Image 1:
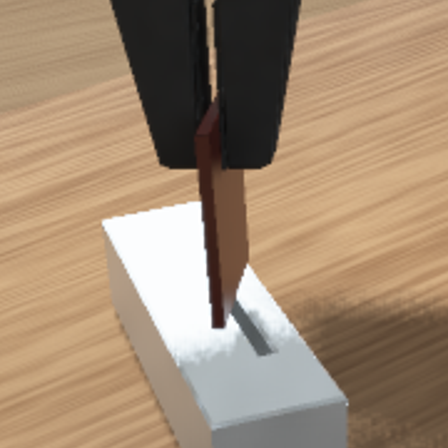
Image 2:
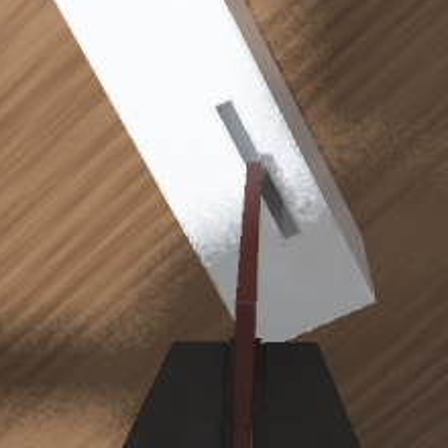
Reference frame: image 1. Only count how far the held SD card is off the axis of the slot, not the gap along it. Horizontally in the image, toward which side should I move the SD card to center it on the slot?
The right.
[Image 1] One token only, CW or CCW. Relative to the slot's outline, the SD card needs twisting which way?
CCW
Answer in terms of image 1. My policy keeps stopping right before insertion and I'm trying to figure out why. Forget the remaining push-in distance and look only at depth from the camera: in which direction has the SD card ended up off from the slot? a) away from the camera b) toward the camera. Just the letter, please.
b
